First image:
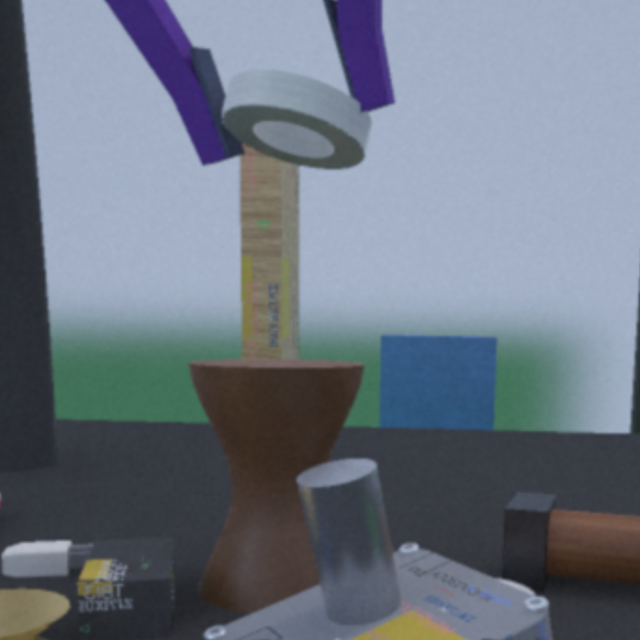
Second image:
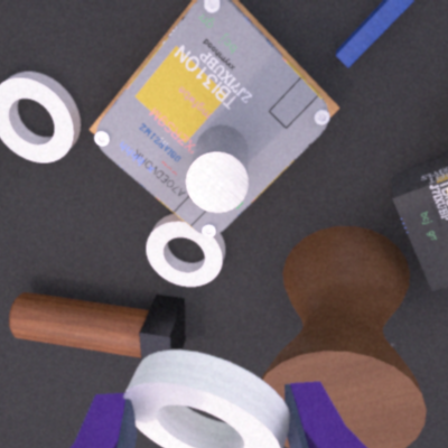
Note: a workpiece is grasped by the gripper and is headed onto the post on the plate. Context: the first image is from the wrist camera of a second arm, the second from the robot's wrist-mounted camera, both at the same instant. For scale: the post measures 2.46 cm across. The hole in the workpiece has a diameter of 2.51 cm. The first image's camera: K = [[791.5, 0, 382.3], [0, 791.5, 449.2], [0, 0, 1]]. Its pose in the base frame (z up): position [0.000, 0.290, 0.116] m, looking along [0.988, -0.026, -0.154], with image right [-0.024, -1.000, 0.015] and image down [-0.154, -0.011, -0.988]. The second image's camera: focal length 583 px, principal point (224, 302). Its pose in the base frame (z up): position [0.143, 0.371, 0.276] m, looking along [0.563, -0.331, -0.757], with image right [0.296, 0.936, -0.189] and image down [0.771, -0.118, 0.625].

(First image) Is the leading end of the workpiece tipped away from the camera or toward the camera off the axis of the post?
Toward
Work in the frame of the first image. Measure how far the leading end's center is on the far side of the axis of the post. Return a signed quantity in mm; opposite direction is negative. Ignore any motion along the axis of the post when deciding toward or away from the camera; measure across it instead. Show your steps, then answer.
The first image: leading end at (293, 140), post at (336, 472)
The second image: leading end at (212, 399), post at (217, 183)
Let g be the gap along the axis, d the offset away from the first image's camera, and s the offset to the right in the first image
s ≈ 7.4 mm
In the first image it looks 101.9 mm out along the axis: 0.96 g + 0.29 d = 101.9
In the second image it looks 58.0 mm out along the axis: 0.31 g + 0.84 d + 0.45 s = 58.0
Solving: g = 97.3 mm, d = 29.2 mm
Final answer: 29.2
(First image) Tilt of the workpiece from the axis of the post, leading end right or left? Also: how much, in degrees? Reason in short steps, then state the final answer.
Leading end at (293, 140)
10 mm back along its center line: (300, 108)
If it were straight, that would be at (287, 105)
The difference has a component of 13.1 px right
At about 3.29 px/mm, that's 13.1 / 3.29 = 4.0 mm
Its rear end leans asin(4.0 / 10) = 24° that way, so its leading end points left
Final answer: Left, 24 deg
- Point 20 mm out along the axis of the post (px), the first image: (323, 408)
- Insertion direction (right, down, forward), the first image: [0.18, 0.95, 0.27]
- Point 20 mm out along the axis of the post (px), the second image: (214, 200)
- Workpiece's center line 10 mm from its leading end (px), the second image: (200, 430)
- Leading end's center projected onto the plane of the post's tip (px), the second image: (224, 250)
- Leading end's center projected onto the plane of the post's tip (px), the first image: (354, 443)
